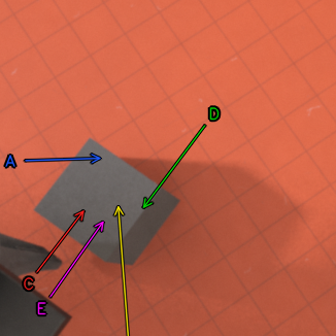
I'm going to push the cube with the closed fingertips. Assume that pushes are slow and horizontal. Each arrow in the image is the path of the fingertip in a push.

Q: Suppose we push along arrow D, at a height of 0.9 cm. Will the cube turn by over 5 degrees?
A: Yes
